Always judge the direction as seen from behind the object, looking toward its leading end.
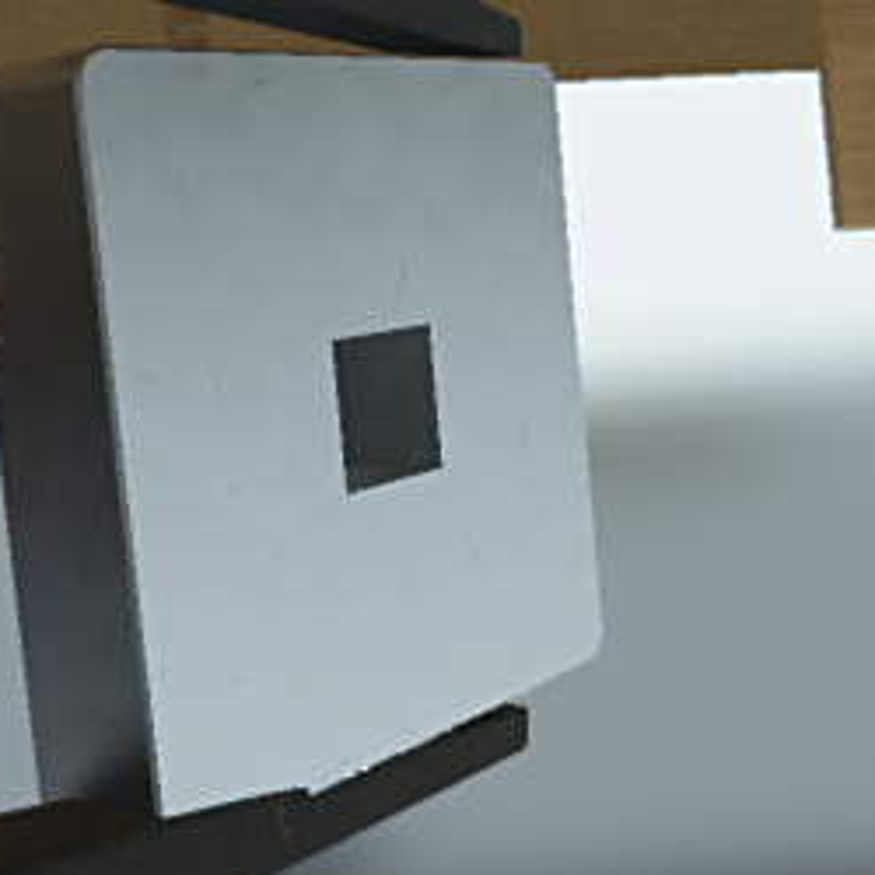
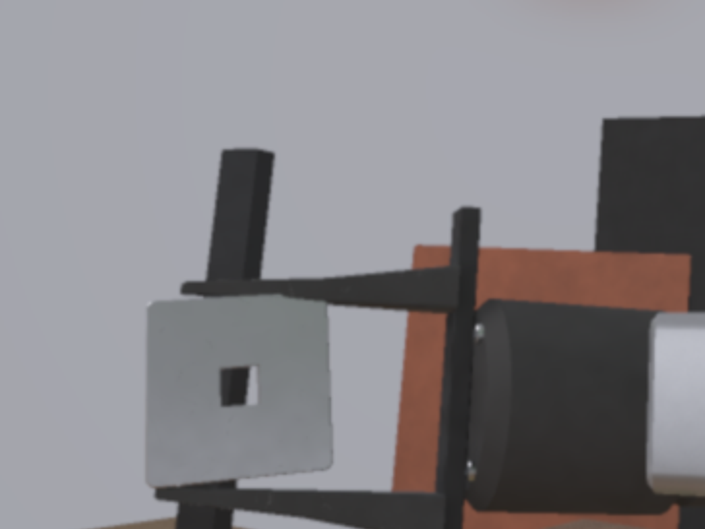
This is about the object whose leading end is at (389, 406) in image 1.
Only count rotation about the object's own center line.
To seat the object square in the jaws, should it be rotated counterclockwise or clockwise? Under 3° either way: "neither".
counterclockwise
